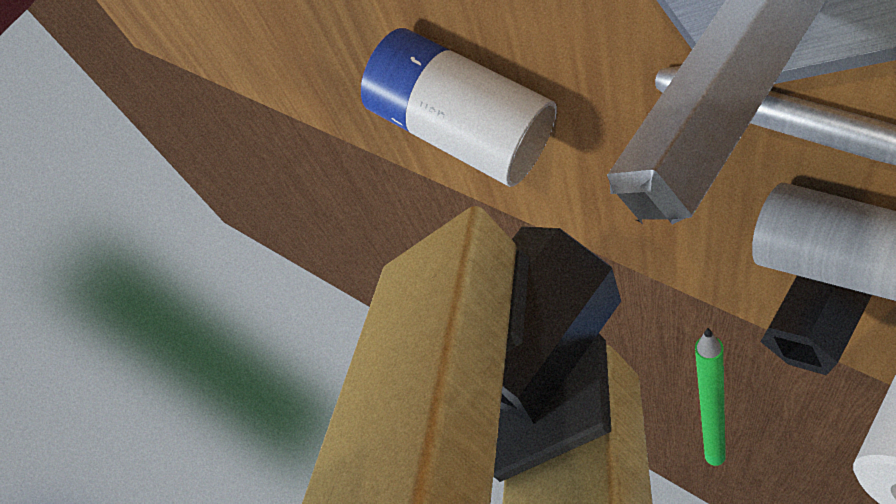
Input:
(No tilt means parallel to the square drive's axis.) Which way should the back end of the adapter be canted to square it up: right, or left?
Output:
It should be canted right.
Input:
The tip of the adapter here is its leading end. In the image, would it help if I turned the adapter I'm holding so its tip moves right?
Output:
No
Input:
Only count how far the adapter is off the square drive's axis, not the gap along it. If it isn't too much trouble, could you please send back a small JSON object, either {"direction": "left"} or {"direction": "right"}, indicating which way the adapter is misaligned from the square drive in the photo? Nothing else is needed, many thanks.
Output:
{"direction": "left"}
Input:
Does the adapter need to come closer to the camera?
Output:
Yes.
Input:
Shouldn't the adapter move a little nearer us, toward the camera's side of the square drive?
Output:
Yes
